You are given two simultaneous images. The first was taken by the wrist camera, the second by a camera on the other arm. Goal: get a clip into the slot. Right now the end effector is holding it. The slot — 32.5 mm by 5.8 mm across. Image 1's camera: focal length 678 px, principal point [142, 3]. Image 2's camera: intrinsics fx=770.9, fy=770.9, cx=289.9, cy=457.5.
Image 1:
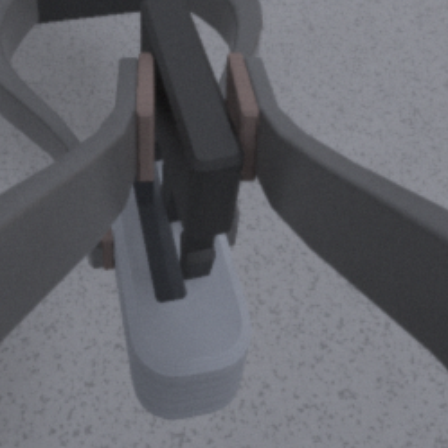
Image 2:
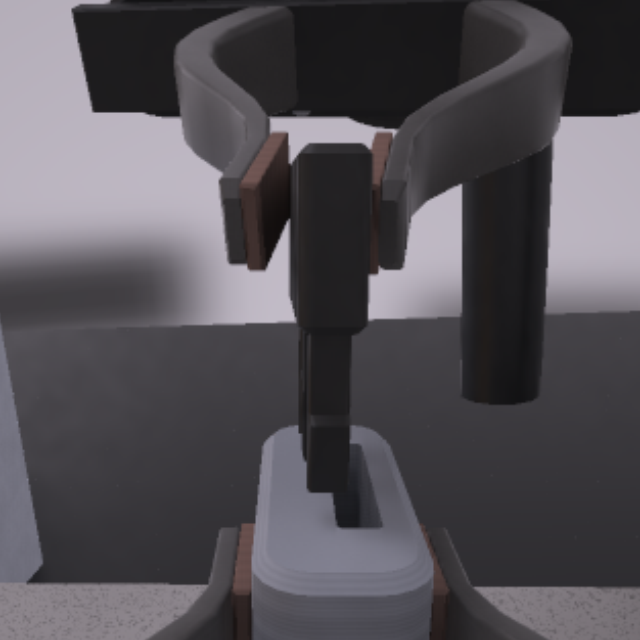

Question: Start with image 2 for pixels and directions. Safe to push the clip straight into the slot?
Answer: No. Shift the clip 4 mm right. Then guide it straight in.
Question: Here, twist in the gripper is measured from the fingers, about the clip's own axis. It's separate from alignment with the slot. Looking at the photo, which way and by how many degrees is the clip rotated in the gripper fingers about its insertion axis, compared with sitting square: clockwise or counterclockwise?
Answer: counterclockwise, 13°
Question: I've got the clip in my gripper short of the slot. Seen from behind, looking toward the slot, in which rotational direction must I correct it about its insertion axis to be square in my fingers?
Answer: Clockwise
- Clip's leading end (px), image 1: [177, 207]
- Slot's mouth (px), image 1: [154, 220]
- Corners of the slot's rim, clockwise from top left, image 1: [126, 155], [153, 151], [188, 298], [156, 303]
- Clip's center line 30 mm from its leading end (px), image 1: [184, 108]
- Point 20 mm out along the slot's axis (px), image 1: [156, 158]
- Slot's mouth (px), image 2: [350, 480]
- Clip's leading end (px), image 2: [320, 456]
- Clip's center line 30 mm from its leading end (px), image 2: [323, 235]
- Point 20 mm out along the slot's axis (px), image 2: [354, 341]
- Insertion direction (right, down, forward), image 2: [0.00, 0.94, 0.34]
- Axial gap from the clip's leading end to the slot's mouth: 4 mm
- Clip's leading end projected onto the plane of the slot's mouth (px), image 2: [319, 479]
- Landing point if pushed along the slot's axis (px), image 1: [177, 217]
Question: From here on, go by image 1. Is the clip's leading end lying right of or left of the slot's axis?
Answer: Right
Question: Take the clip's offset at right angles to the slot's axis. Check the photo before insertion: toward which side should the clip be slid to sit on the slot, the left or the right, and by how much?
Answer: The left, 4 mm
